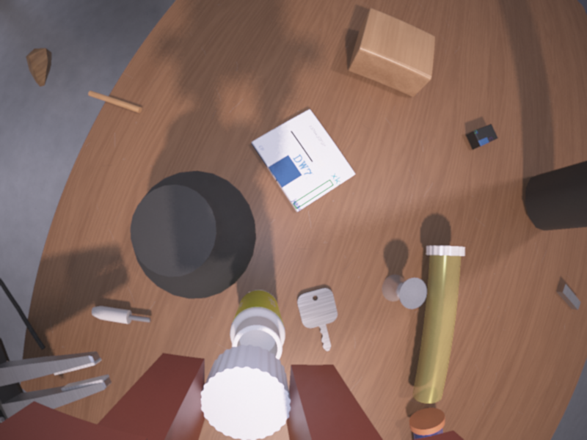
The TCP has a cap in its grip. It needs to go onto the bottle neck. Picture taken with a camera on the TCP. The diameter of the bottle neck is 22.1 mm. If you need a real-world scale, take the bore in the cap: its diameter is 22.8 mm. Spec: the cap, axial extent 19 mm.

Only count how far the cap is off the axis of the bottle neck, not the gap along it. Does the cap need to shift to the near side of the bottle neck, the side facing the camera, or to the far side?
near
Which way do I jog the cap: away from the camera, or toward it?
toward
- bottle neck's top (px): (257, 349)
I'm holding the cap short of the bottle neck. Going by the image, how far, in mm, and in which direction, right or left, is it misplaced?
3 mm, left
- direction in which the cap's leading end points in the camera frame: [-0.09, 0.06, 0.99]
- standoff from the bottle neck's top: 25 mm
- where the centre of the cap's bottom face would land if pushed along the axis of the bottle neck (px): (250, 355)
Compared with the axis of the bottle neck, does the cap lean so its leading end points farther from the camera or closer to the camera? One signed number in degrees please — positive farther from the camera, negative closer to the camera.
-1
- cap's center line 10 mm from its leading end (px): (246, 391)
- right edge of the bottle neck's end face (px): (281, 350)
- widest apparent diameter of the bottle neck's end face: 48 px
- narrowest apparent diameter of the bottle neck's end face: 44 px
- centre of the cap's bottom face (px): (248, 379)
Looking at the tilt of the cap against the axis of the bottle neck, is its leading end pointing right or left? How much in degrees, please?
1 degree right
